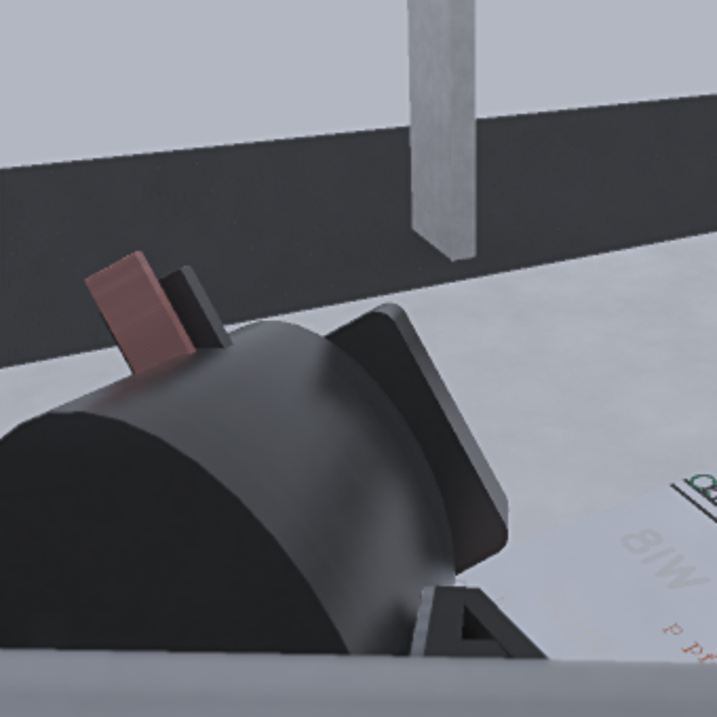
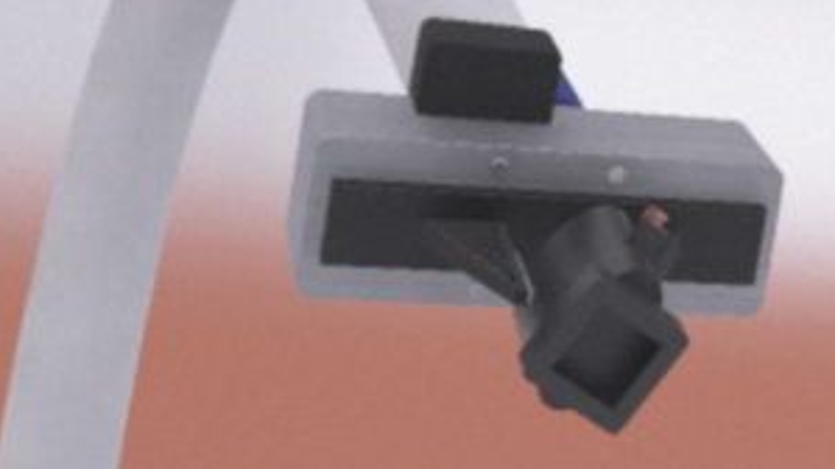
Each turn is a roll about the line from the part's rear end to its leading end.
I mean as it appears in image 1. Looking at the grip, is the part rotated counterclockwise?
yes
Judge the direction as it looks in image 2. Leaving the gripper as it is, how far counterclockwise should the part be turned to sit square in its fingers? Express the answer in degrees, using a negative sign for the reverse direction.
30.0
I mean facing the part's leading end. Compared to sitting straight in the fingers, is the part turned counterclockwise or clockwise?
clockwise
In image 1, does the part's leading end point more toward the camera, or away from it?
away
